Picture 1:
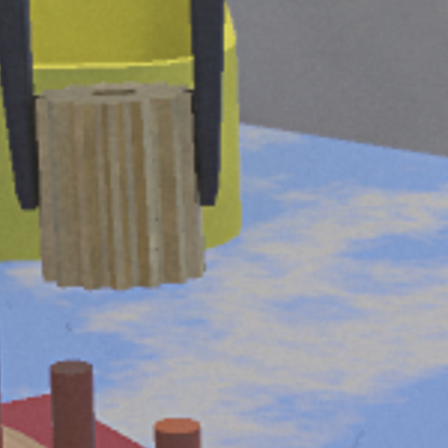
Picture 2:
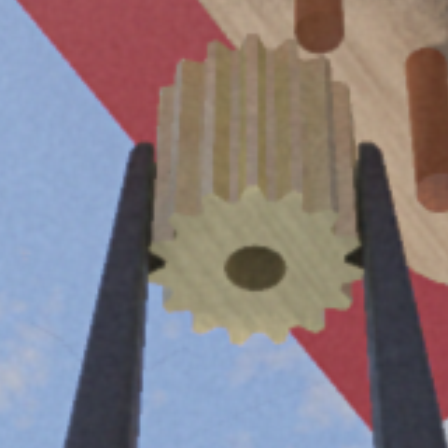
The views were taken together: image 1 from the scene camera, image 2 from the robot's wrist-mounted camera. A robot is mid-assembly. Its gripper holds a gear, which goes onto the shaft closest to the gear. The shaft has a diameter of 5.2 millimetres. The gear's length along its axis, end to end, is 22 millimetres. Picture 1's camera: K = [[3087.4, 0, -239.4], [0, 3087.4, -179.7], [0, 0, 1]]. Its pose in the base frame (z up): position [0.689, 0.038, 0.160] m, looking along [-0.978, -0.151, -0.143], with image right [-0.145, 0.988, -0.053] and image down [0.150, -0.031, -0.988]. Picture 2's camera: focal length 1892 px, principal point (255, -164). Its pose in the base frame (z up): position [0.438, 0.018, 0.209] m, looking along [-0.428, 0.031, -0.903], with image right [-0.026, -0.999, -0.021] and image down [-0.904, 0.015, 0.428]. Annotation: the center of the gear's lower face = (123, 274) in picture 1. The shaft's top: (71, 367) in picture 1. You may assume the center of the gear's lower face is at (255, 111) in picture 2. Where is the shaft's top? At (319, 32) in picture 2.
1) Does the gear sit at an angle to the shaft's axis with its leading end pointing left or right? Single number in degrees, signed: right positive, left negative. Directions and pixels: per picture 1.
1
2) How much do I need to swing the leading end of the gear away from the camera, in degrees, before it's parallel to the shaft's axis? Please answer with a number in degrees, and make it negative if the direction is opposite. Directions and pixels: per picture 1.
6
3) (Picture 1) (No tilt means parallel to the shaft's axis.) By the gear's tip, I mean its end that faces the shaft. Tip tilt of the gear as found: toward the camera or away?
As found, the tip is tilted 6° toward the camera.
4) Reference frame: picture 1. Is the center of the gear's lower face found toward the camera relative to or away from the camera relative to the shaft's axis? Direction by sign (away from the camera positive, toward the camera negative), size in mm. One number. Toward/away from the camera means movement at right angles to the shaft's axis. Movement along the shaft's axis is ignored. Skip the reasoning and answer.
2.3
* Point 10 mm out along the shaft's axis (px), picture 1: (67, 285)
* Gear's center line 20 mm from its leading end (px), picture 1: (114, 106)
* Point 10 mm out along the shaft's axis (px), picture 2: (320, 86)
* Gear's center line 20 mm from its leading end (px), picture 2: (255, 255)
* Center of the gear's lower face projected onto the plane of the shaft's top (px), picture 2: (257, 55)
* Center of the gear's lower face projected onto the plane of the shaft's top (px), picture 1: (126, 359)
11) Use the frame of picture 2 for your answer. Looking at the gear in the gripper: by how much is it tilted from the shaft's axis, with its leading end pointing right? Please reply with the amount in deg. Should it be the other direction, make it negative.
-1
